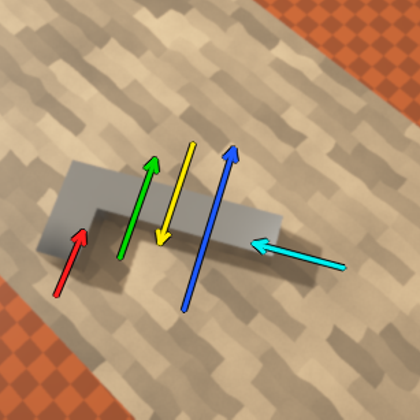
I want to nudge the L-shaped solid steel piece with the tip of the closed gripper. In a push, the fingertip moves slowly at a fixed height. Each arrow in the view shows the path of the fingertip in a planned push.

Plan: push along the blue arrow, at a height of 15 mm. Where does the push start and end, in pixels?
From (184, 309) to (233, 148)

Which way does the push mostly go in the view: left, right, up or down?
up

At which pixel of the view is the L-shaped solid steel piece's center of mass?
(151, 216)

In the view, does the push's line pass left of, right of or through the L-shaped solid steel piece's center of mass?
Right of it

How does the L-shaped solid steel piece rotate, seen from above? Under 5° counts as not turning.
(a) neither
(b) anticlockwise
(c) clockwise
b
